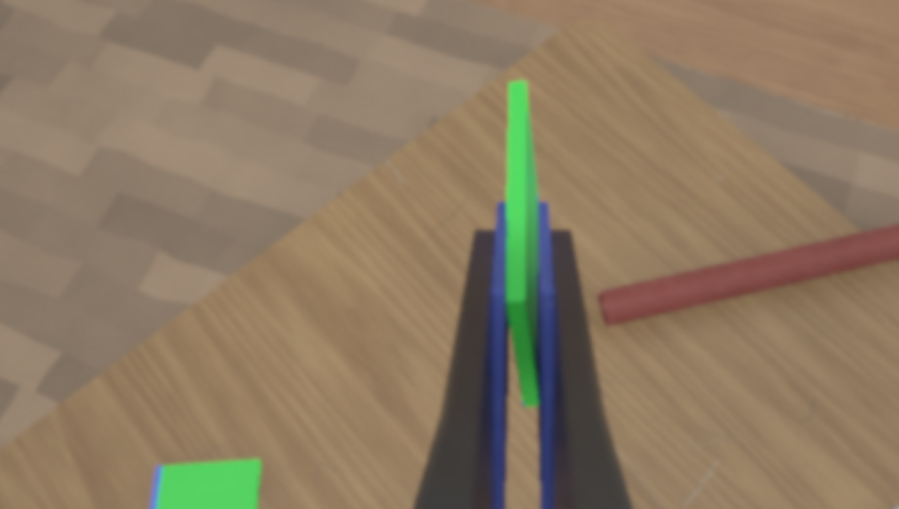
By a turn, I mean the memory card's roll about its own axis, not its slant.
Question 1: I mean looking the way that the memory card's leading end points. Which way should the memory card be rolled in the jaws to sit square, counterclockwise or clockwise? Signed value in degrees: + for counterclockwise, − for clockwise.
-4

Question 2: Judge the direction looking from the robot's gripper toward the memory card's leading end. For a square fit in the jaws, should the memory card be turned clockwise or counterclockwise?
clockwise
